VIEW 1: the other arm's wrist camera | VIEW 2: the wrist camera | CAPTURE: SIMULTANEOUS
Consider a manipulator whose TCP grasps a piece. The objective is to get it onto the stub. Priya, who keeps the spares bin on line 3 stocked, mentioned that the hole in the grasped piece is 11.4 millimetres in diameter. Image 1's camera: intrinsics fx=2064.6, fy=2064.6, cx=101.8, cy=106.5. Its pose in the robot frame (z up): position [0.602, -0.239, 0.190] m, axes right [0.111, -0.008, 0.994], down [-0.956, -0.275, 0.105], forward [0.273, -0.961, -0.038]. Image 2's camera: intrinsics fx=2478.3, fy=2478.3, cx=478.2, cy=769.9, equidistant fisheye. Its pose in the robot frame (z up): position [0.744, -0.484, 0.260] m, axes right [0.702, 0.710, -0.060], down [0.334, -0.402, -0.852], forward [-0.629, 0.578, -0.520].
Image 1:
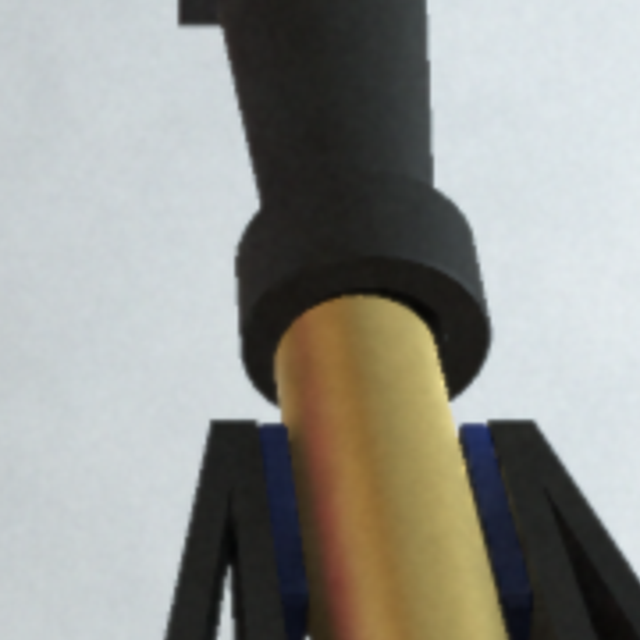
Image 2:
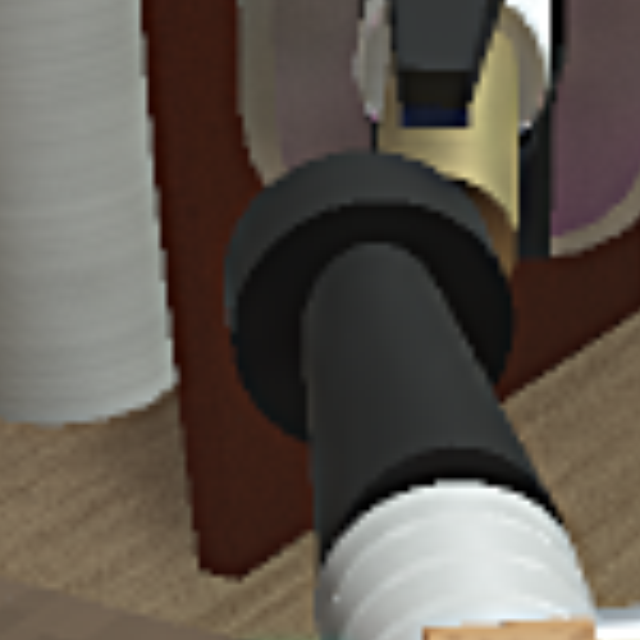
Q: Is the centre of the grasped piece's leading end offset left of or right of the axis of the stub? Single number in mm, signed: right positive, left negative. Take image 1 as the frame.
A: 0.9

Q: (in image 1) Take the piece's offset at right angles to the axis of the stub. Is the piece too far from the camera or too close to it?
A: Too far from the camera, by 5.4 mm.

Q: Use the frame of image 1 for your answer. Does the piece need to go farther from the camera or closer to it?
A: Closer to the camera, by 5.4 mm.

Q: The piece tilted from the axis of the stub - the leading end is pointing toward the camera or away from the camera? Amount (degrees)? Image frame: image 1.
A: 10° away

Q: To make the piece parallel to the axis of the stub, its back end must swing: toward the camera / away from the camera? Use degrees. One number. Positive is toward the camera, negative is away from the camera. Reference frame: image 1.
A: -10

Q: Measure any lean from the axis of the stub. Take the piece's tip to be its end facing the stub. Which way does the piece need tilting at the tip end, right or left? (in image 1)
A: Right

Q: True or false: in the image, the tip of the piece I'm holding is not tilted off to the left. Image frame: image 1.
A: False
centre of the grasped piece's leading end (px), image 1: (365,346)
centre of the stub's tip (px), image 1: (355,363)
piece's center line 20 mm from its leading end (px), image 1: (342,165)
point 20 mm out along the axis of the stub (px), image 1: (326,206)
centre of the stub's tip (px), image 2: (439,246)
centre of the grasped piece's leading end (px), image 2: (358,274)
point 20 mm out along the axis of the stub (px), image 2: (429,377)
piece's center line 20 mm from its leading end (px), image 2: (396,412)
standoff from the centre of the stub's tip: 9.2 mm
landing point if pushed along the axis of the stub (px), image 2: (366,218)
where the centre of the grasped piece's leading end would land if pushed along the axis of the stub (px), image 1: (381,426)
